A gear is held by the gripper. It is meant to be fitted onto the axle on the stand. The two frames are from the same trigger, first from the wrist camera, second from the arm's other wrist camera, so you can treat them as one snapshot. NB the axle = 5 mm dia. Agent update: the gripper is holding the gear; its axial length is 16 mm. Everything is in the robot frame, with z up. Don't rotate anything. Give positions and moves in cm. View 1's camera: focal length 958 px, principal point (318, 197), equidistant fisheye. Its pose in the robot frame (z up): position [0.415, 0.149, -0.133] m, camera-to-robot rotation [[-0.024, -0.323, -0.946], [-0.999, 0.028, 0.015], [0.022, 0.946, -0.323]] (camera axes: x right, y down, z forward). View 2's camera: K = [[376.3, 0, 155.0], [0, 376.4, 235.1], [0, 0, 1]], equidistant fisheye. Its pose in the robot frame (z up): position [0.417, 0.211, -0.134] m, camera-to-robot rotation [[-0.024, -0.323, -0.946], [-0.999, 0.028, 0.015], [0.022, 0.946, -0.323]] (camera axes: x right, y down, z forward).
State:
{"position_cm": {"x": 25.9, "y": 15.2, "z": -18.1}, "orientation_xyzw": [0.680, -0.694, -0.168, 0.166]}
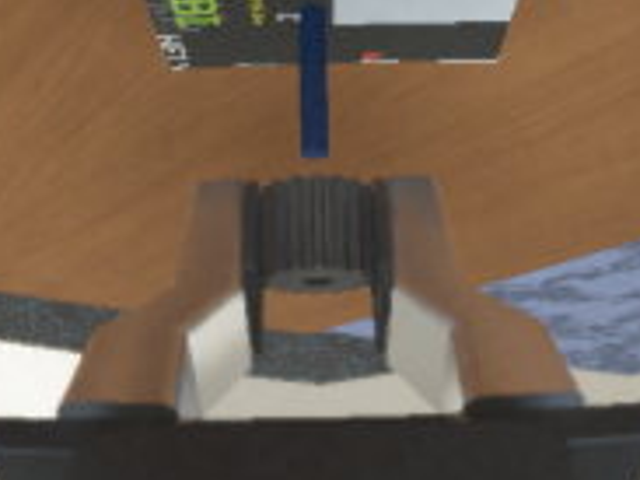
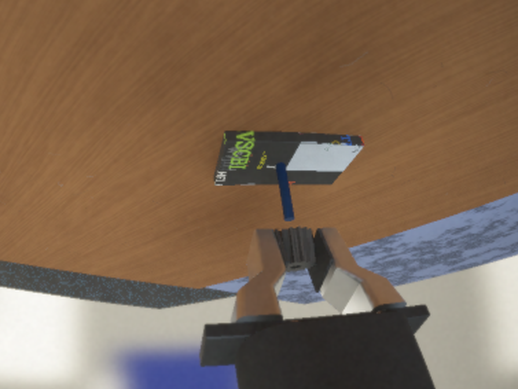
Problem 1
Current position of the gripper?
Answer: {"x": 25.9, "y": 15.2, "z": -18.1}

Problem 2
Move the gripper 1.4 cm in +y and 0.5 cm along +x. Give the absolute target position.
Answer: {"x": 26.4, "y": 16.6, "z": -18.1}
